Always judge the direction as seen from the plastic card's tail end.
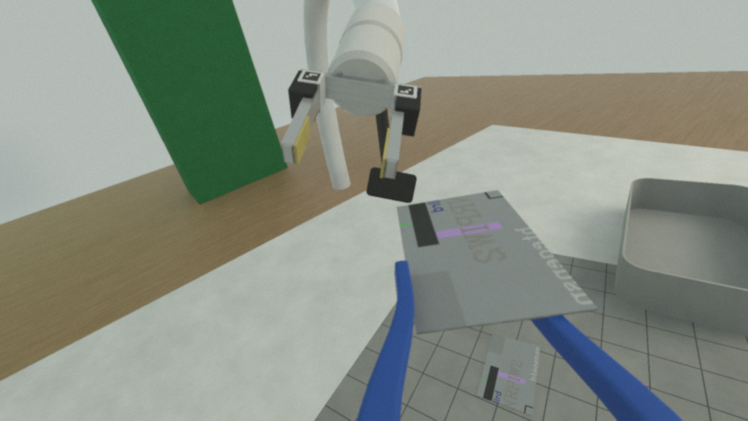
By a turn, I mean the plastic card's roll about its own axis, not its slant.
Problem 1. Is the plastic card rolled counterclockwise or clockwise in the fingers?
Counterclockwise
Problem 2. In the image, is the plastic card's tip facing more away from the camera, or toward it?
Away
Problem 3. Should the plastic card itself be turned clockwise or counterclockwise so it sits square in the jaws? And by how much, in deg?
11° clockwise
